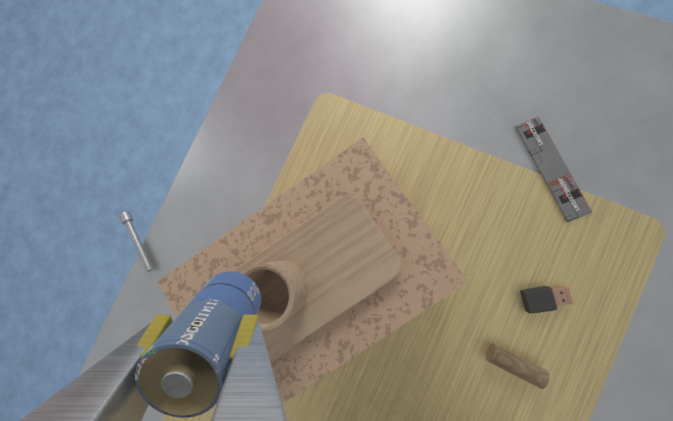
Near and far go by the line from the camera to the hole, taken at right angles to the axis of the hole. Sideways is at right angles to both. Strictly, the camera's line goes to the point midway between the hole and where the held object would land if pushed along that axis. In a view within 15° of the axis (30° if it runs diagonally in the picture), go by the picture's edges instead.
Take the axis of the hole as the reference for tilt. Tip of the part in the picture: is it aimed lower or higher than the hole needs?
higher

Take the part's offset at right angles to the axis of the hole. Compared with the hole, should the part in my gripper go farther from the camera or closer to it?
It should go closer to the camera.

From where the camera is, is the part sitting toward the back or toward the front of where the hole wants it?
back

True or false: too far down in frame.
False

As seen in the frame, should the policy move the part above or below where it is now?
Below
